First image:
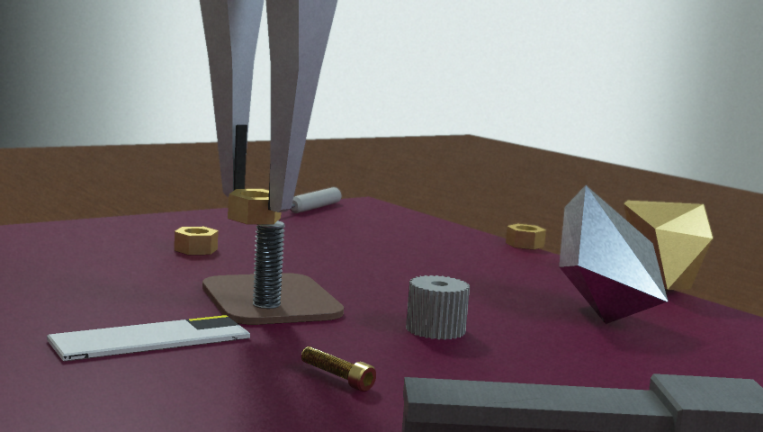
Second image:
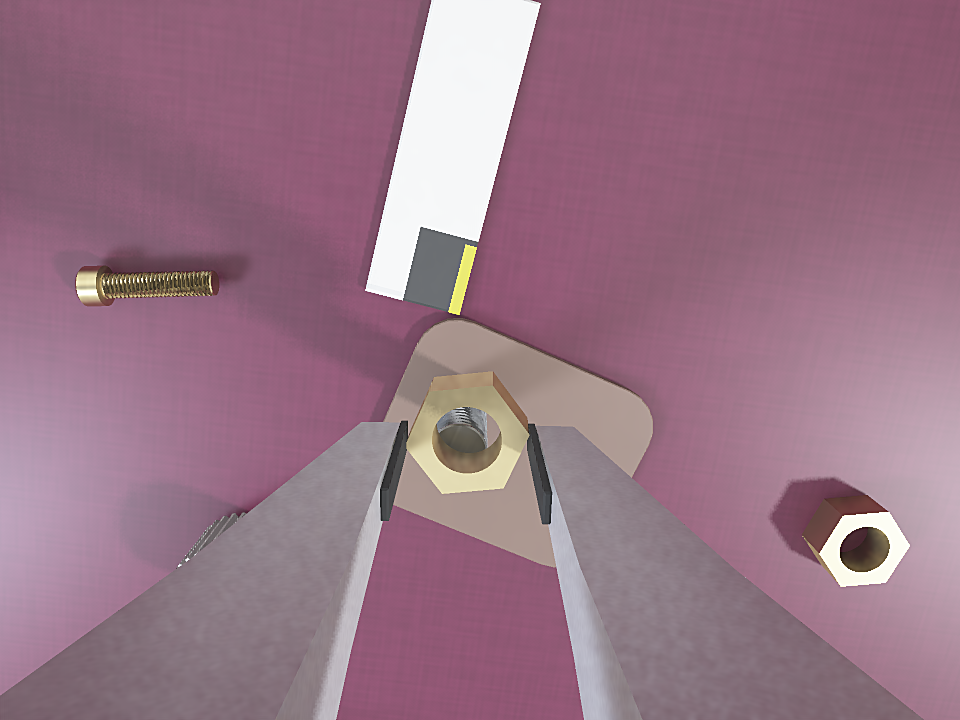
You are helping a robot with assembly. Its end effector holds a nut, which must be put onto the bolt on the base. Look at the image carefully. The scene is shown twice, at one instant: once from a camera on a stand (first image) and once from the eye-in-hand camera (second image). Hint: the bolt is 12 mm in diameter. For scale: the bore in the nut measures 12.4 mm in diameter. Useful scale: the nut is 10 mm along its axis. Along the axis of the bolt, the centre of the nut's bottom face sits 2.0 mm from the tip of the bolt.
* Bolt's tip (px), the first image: (270, 222)
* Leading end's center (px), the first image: (254, 218)
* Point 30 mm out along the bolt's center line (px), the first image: (274, 150)
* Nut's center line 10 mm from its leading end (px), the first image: (255, 194)
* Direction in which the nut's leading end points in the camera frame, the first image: [-0.09, 0.97, 0.23]
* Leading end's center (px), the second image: (469, 422)
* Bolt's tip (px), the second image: (458, 452)
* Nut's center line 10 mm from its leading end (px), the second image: (466, 440)
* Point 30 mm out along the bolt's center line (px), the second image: (454, 522)
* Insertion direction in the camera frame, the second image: [-0.01, -0.24, 0.97]
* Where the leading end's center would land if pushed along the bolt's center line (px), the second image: (469, 419)
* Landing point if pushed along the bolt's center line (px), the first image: (254, 223)
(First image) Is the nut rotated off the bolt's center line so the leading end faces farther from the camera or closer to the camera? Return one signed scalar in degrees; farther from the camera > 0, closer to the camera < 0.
1
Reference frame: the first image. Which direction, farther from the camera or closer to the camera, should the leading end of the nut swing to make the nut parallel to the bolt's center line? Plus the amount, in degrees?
Closer, 1 deg
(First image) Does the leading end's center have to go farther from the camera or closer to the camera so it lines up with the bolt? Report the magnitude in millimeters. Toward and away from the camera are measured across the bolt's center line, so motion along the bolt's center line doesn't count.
Farther, 3 mm
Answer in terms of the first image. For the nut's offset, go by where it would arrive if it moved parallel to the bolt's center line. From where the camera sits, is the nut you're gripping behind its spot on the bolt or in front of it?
In front
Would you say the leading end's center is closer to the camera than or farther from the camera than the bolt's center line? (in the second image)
Closer
